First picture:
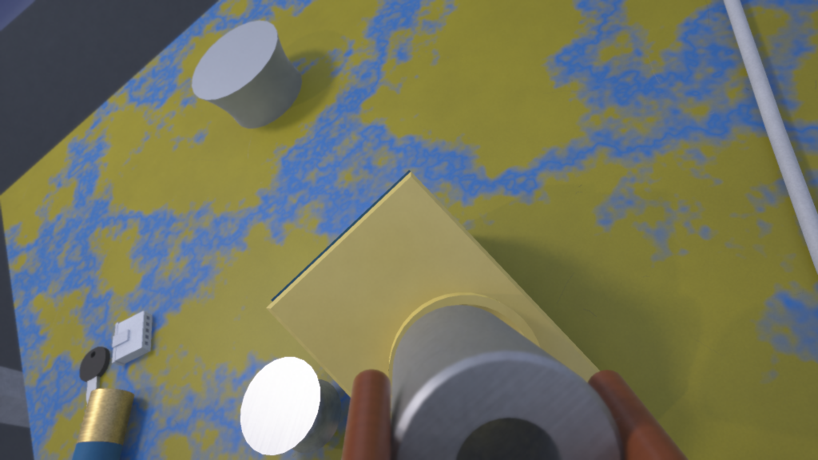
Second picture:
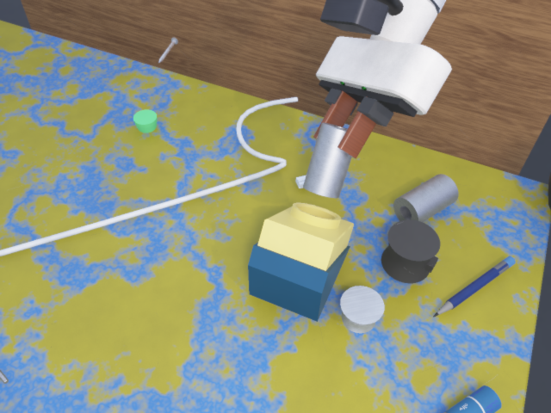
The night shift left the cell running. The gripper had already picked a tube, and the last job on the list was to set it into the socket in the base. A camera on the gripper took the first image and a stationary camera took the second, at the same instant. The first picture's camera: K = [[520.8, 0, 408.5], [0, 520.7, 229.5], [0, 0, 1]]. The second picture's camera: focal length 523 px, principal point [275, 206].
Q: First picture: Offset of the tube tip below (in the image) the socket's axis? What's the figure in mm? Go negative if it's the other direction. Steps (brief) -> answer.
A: Tip at [459, 371], socket at [467, 373]
Gap along the axis ≈ 20.8 mm
Pushed straight in, it lands at [450, 355]
Its miss has a component of 18.0 px up in the image
Scale that way ≈ 3.29 px/mm
Offset = 18.0 / 3.29 = 5.5 mm
Final answer: -5.5
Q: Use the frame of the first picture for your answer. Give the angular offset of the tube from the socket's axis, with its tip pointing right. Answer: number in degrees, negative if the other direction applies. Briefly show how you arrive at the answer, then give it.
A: Tip at [459, 371]
50 mm back along its center line: [494, 442]
If it were straight, that would be at [495, 441]
The difference has a component of 1.7 px left
At about 5.82 px/mm, that's 1.7 / 5.82 = 0.3 mm
Its rear end leans asin(0.3 / 50) = 0° that way
Final answer: 0
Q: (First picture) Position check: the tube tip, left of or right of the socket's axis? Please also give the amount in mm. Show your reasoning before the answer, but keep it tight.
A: Tip at [459, 371], socket at [467, 373]
Gap along the axis ≈ 20.8 mm
Pushed straight in, it lands at [450, 355]
Its miss has a component of 16.1 px left
Scale that way ≈ 3.25 px/mm
Offset = 16.1 / 3.25 = 5.0 mm
Final answer: 5.0 mm left
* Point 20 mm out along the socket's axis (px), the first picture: [477, 391]
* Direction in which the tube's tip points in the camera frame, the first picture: [-0.02, 0.03, 1.00]
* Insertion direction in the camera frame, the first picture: [-0.03, 0.03, 1.00]
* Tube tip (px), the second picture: [321, 191]
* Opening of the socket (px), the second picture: [316, 211]
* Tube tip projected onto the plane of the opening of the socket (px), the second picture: [314, 212]
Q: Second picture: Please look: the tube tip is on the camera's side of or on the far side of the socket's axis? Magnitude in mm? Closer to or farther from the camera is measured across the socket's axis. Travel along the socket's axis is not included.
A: 7.2 mm to the camera's side
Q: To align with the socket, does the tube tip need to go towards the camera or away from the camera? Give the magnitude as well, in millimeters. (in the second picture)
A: 7.2 mm away
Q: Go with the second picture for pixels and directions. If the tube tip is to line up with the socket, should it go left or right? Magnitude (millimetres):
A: 1.5 mm right
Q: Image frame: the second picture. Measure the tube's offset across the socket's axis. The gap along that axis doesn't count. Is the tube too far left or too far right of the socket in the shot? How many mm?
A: Left, 1.5 mm
